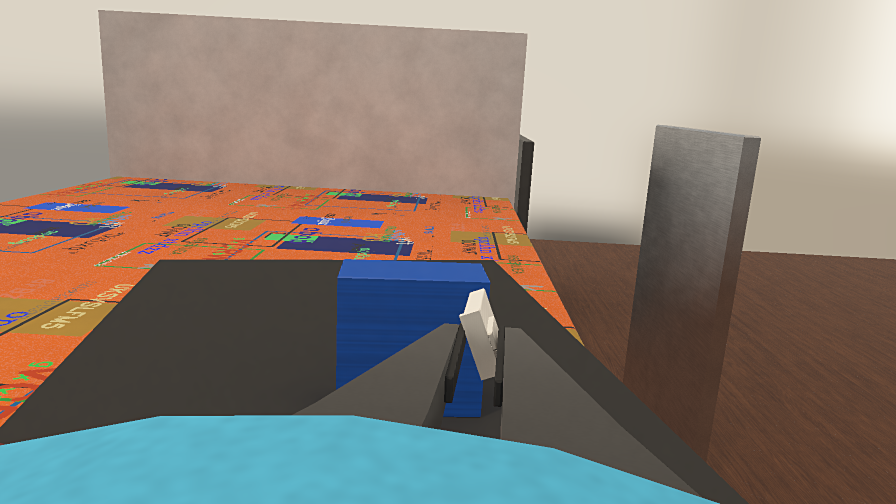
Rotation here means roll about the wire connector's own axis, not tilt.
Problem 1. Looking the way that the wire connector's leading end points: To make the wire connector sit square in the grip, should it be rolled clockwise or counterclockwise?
Clockwise
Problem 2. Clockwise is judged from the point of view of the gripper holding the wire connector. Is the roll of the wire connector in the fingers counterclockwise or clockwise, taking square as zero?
Counterclockwise
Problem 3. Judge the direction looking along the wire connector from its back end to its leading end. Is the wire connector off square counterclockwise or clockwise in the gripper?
Counterclockwise
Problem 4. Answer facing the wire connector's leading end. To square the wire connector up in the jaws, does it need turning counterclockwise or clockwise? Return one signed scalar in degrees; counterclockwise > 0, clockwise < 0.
21
